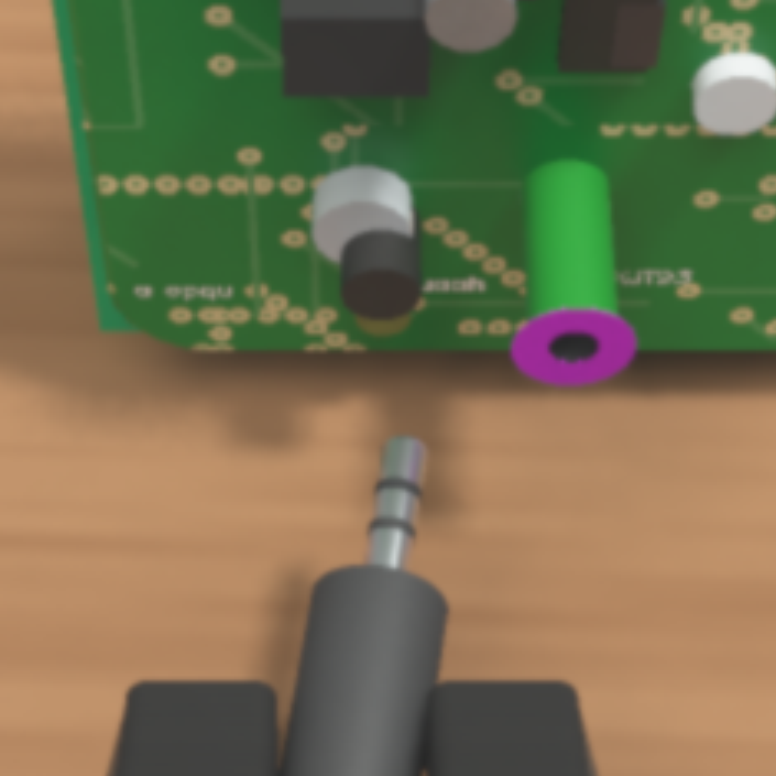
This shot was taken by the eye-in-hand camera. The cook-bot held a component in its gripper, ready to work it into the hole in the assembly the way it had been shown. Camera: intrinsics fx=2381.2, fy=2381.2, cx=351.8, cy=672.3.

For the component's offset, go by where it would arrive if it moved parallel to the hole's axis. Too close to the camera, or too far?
Too far.

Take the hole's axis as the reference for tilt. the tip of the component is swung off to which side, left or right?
right

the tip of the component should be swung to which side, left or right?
left

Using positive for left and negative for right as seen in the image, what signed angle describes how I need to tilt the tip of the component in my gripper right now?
8°

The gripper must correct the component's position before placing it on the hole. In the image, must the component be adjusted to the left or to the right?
To the right

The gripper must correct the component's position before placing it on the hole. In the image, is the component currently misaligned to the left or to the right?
To the left

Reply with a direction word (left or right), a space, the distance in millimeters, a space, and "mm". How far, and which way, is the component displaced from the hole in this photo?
left 13 mm
